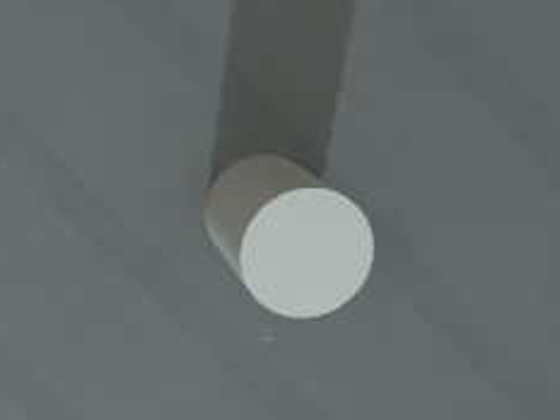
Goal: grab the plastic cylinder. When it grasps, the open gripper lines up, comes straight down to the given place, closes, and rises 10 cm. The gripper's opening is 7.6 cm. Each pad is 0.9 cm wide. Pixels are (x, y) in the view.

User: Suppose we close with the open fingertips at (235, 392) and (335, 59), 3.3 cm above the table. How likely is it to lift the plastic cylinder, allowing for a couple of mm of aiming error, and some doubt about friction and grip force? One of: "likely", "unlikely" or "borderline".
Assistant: likely
